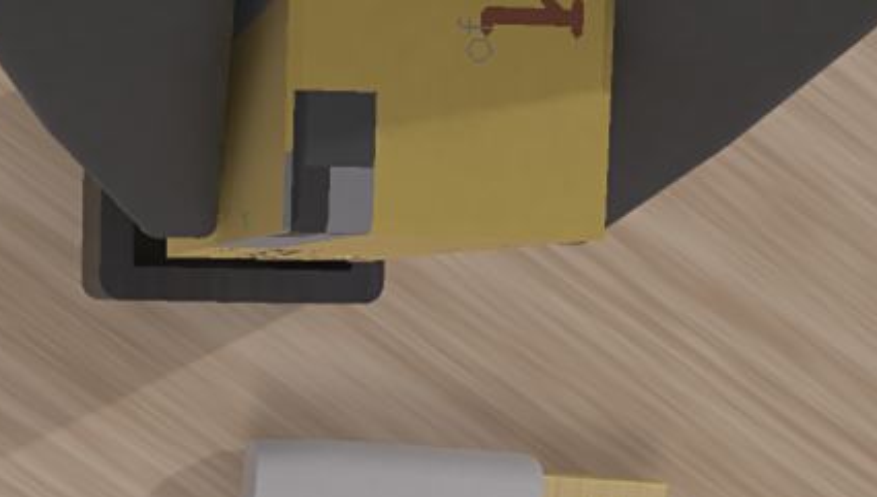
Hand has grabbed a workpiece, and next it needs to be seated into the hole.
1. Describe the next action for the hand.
It's lined up and straight, so push it straight in.
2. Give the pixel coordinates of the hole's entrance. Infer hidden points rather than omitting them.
(245, 157)
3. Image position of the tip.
(270, 155)
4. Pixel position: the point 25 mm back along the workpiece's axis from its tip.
(334, 125)
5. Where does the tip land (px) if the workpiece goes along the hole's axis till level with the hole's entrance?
(252, 164)
